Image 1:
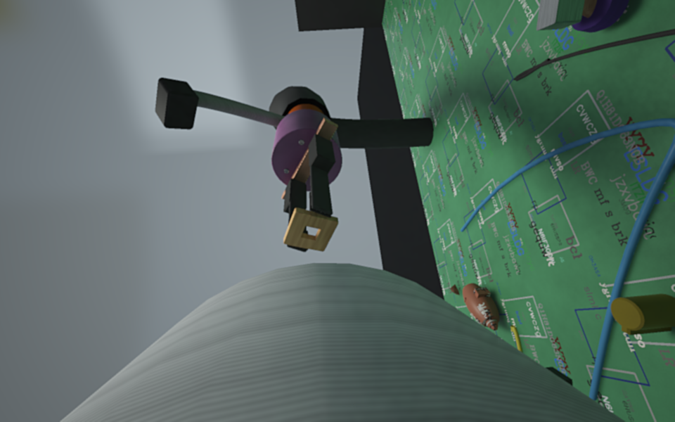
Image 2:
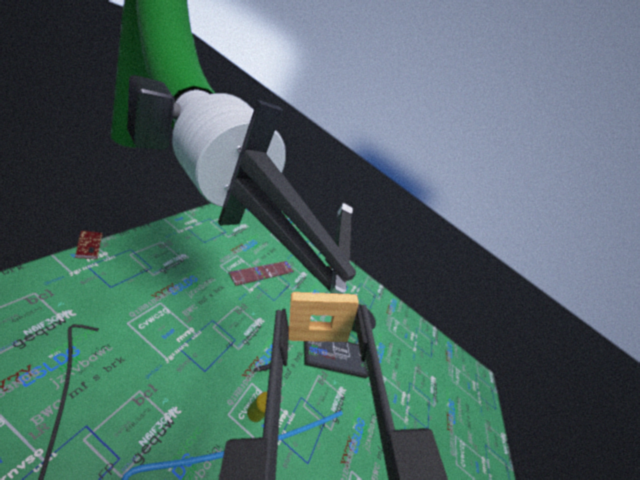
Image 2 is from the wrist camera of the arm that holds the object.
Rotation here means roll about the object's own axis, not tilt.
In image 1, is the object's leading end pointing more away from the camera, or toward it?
Toward

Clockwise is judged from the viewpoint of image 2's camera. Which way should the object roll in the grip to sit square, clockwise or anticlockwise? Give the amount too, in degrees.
8° anticlockwise

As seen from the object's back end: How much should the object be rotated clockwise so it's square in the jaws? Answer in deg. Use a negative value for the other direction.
-8

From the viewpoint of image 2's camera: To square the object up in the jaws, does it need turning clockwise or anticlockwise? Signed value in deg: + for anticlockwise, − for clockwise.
+8
